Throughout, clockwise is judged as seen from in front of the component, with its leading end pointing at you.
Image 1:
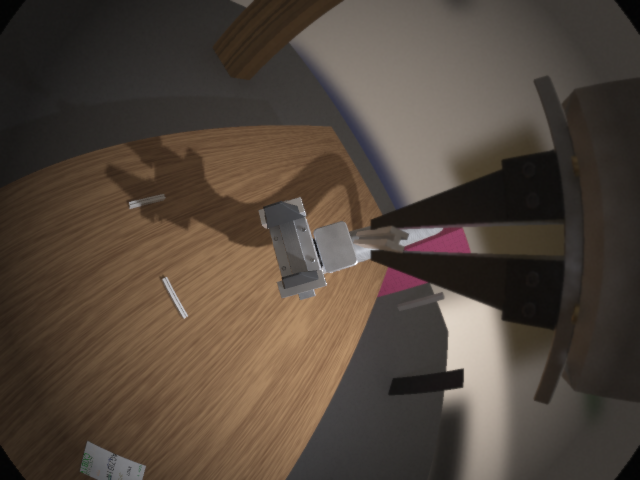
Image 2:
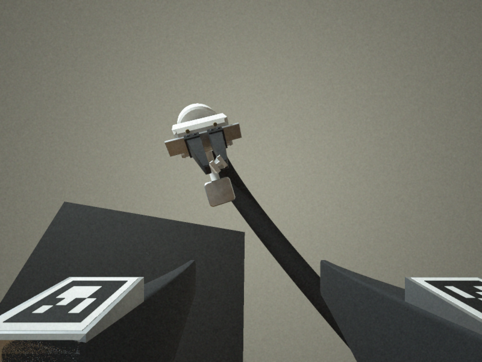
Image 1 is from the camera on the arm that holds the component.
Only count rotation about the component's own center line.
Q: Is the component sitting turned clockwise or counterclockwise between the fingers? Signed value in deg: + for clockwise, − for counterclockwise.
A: -21
